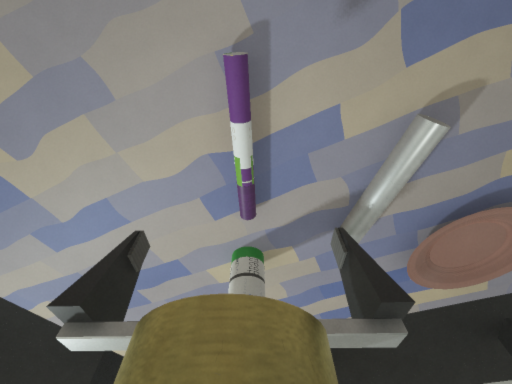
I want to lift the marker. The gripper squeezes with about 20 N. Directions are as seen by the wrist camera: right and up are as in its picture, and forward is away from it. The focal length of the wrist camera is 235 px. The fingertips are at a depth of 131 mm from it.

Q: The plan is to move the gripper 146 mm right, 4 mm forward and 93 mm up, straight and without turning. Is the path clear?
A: Yes.

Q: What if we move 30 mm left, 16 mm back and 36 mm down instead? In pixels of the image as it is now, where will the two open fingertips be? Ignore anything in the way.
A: (72, 317) and (281, 314)

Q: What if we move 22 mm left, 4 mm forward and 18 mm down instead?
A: (112, 268) and (291, 266)

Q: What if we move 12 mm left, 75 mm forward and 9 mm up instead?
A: (172, 211) and (290, 209)

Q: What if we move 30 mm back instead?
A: (114, 252) and (355, 248)

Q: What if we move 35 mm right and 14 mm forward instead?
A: (213, 233) and (380, 231)

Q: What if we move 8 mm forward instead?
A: (153, 235) and (327, 233)

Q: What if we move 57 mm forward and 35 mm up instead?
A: (180, 180) and (308, 178)
